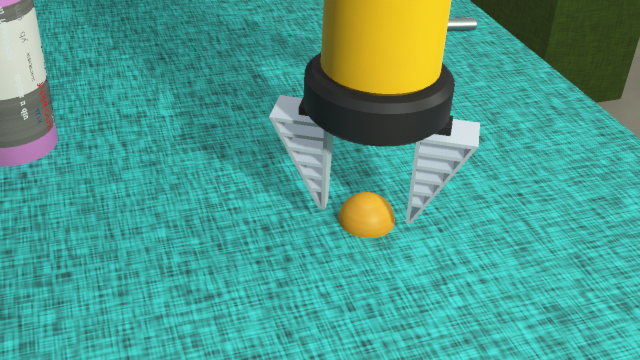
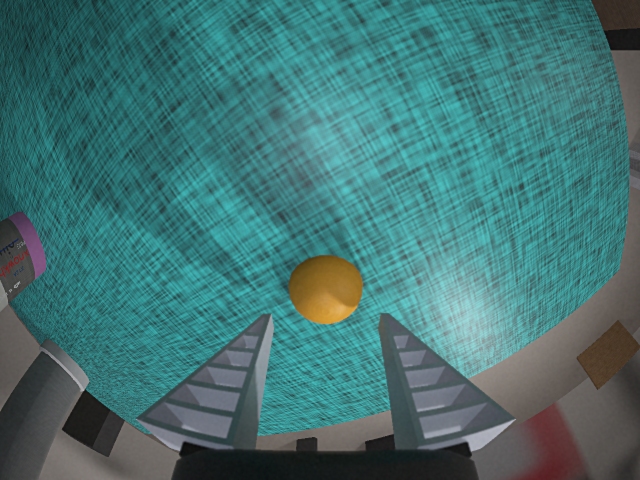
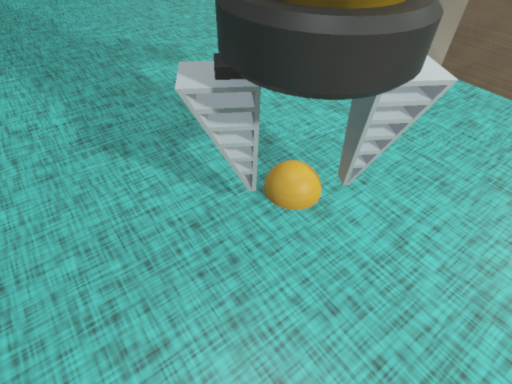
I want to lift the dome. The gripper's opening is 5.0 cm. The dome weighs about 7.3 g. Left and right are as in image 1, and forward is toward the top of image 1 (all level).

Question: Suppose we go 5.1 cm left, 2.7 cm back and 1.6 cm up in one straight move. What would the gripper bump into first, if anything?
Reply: Nothing
